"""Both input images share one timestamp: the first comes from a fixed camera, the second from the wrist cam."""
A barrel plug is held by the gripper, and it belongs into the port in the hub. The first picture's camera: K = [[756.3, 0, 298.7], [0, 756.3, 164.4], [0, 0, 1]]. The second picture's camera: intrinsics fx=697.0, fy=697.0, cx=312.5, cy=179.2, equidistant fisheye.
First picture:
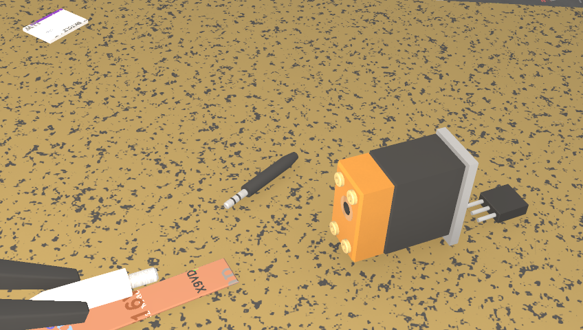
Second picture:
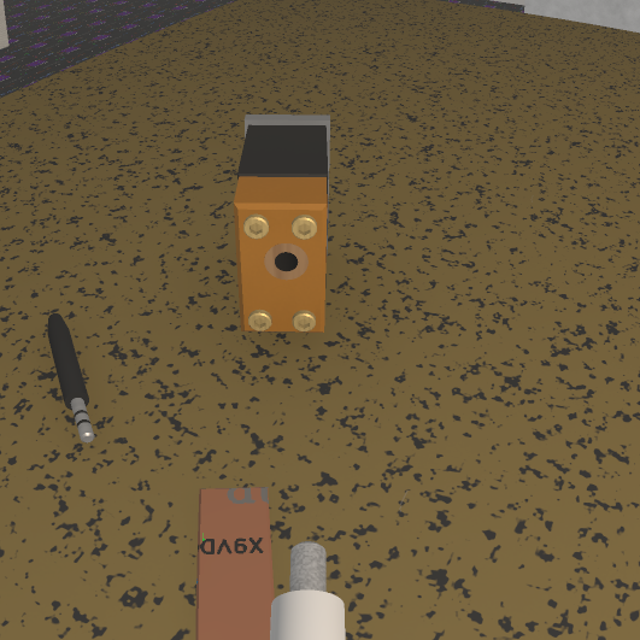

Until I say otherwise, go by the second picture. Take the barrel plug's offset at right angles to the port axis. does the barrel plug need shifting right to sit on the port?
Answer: no
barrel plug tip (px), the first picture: x=157, y=273
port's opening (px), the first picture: x=346, y=208
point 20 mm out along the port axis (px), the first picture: x=303, y=220
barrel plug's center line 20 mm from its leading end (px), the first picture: x=104, y=289
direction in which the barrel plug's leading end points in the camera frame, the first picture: [0.91, -0.24, 0.33]
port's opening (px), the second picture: x=286, y=261
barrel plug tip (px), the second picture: x=308, y=547
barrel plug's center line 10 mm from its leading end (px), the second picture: x=307, y=600
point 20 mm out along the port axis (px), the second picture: x=283, y=310
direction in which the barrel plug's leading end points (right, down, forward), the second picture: [0.00, -0.46, 0.89]
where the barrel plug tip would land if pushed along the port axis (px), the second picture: x=310, y=260
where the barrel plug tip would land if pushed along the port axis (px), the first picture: x=353, y=216
